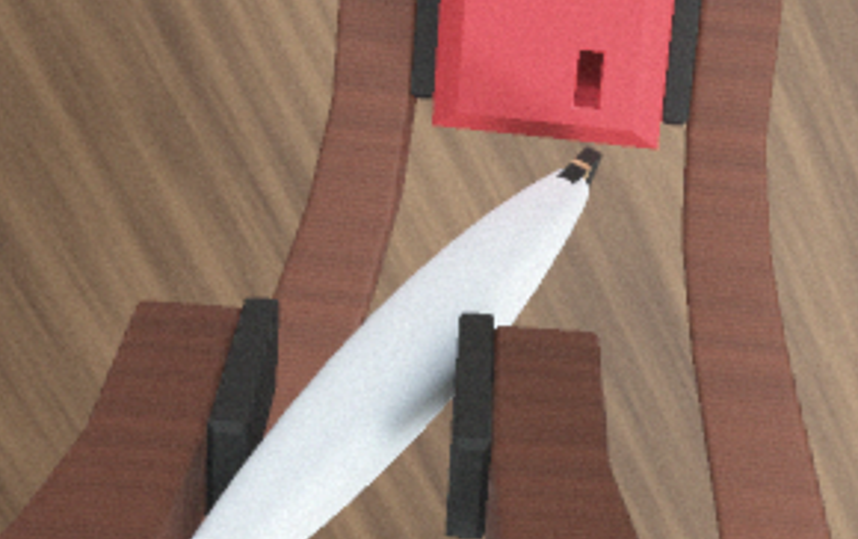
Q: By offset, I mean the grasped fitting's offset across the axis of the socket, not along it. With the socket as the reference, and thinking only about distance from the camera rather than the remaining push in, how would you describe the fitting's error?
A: Further from the camera than the target

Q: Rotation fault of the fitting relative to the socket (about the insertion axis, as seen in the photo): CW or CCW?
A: CW

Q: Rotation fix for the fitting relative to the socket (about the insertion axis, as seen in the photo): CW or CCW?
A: CCW

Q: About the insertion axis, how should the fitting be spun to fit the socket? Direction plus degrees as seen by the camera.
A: CCW 15°

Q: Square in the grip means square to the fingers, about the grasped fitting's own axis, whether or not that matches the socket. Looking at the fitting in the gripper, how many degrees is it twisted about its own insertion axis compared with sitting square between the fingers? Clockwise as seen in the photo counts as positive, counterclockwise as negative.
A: 15°

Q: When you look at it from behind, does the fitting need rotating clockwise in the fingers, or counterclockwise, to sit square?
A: counterclockwise

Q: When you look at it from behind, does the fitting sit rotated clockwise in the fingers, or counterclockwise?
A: clockwise

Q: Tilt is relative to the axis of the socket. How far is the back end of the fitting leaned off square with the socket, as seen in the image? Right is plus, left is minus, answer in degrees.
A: -15°

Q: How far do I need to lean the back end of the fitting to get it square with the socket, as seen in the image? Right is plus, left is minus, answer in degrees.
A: 15°

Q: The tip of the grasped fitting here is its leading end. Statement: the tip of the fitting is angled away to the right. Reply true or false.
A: true
